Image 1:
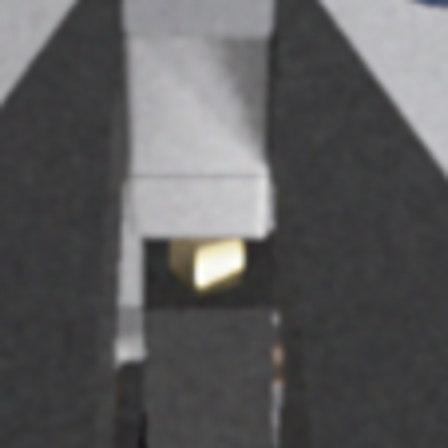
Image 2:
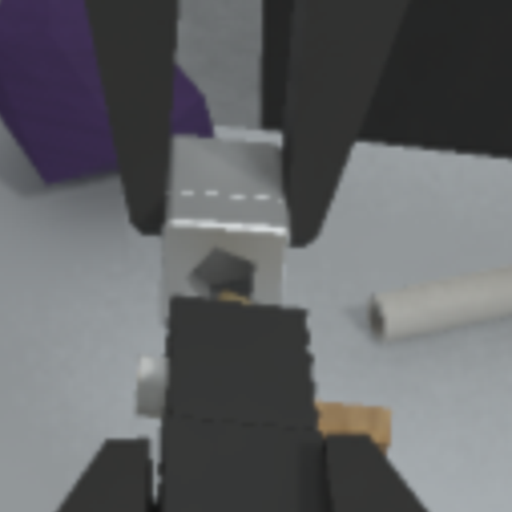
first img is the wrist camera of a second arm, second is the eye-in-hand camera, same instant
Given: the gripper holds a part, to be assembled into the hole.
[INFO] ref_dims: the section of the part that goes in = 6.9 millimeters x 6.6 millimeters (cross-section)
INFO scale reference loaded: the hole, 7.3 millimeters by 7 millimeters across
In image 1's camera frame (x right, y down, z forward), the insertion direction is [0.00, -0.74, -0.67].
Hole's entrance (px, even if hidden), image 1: (198, 191)
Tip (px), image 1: (208, 221)
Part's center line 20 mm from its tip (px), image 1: (208, 357)
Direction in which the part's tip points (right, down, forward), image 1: [0.00, -0.74, -0.67]
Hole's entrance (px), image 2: (223, 281)
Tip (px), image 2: (232, 321)
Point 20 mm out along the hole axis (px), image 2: (225, 372)
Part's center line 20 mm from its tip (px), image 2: (235, 419)
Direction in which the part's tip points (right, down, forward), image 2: [-0.03, -0.55, 0.84]
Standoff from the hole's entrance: 6 mm
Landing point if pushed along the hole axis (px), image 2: (231, 296)
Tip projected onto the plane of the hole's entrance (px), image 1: (208, 178)
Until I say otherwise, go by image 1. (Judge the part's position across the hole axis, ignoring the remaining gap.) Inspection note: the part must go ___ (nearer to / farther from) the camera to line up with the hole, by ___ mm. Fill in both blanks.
Nearer to, 2 mm
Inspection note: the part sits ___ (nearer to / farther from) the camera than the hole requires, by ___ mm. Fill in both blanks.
Farther from, 2 mm
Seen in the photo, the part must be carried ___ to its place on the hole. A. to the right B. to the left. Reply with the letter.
B
